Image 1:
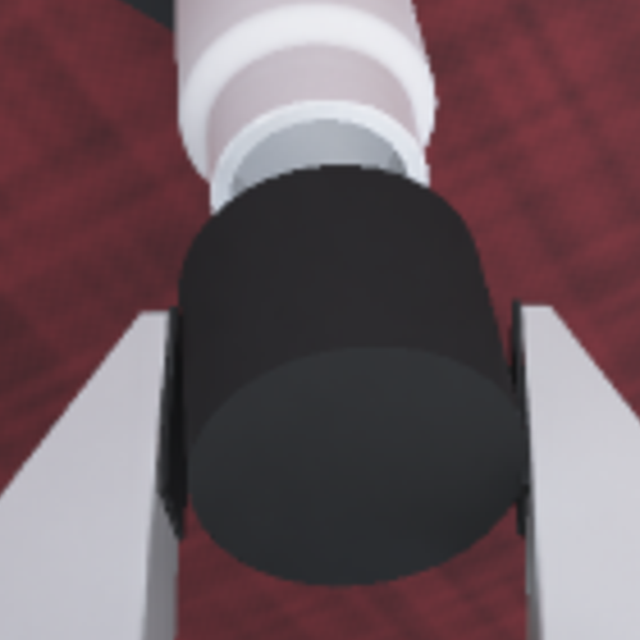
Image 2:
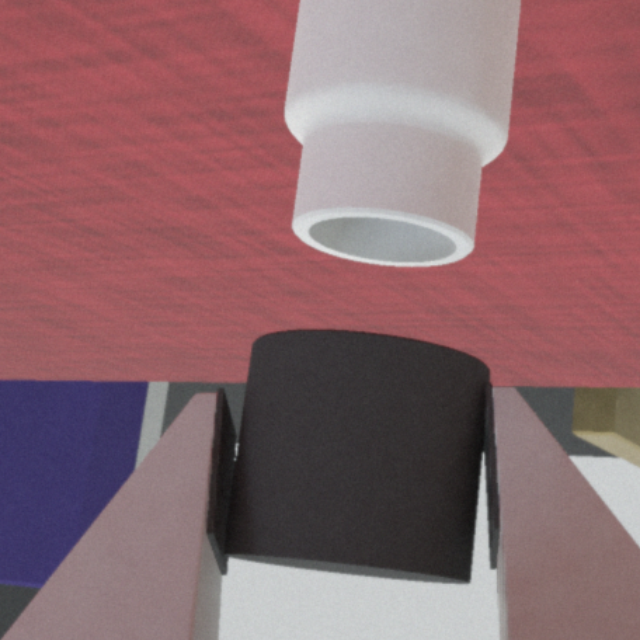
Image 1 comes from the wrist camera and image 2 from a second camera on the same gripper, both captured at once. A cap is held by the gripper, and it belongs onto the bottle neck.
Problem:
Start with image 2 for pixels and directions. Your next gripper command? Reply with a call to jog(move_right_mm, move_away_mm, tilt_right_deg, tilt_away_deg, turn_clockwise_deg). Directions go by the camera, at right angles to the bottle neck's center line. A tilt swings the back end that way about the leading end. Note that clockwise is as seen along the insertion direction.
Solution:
jog(-0.3, 0.0, 0, 0, 0)
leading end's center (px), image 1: (330, 286)
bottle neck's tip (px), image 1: (320, 194)
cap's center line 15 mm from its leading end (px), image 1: (349, 411)
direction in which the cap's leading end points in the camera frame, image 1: [-0.13, -0.58, 0.80]
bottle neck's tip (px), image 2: (382, 240)
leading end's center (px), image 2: (371, 357)
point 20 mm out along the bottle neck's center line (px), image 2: (360, 426)
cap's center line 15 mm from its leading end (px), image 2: (354, 502)
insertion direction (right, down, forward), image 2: [0.11, -0.96, 0.25]
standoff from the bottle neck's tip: 13 mm
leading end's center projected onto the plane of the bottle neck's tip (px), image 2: (385, 241)
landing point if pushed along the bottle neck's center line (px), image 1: (316, 194)
